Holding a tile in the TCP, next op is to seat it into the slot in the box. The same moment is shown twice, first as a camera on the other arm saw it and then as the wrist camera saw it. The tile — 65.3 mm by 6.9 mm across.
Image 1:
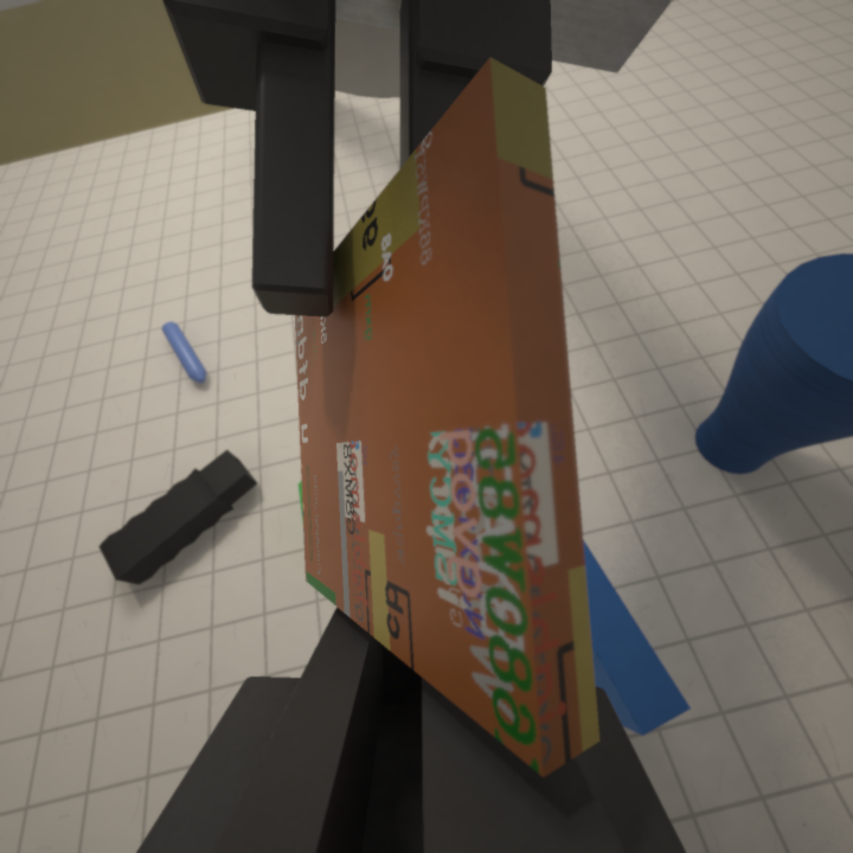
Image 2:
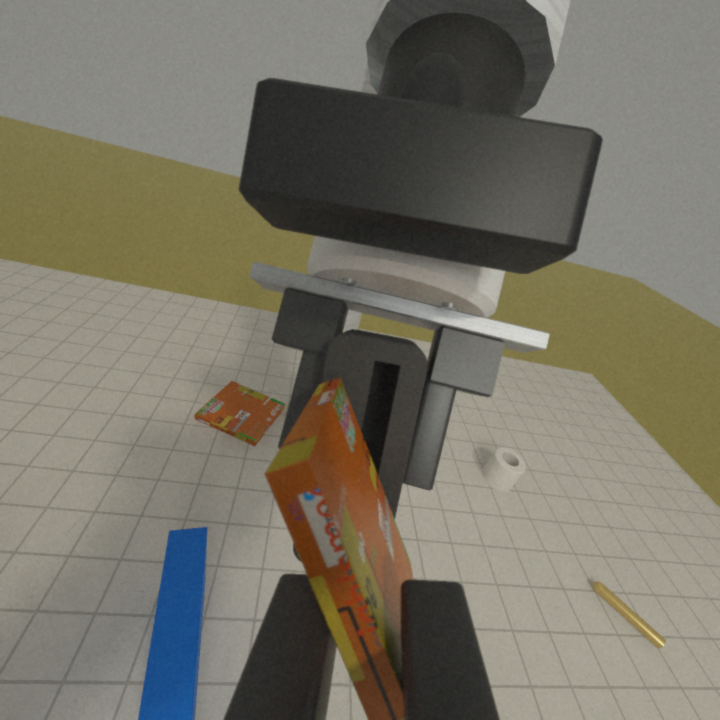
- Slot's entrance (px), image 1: (392, 669)
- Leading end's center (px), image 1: (392, 629)
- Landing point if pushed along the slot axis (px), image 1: (392, 659)
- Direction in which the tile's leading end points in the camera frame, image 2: [0.03, -0.13, 0.99]
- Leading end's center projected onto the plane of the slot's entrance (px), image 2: (367, 469)
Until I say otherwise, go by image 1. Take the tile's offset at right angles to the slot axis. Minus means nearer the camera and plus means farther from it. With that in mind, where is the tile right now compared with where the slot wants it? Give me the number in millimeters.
+2.8 mm
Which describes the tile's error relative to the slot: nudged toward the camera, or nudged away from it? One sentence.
It's nudged away from the camera.
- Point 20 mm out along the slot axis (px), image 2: (364, 491)
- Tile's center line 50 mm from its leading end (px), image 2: (365, 603)
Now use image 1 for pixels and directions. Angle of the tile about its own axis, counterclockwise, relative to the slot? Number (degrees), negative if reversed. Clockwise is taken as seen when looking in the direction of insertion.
30.8
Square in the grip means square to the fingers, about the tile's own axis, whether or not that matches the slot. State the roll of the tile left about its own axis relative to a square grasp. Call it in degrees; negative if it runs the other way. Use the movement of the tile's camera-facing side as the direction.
-19.6
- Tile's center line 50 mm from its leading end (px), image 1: (374, 298)
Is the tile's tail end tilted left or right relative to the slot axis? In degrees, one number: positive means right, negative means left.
-3.1
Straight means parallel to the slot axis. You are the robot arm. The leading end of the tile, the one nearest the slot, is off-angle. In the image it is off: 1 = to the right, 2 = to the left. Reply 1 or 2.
1
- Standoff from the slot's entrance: 4.3 mm
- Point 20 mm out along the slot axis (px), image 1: (392, 524)
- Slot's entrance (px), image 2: (368, 461)
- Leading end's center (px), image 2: (366, 475)
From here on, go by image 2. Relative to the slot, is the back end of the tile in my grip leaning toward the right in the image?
Yes
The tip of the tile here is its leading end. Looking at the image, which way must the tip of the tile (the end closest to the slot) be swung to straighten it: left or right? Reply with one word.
right
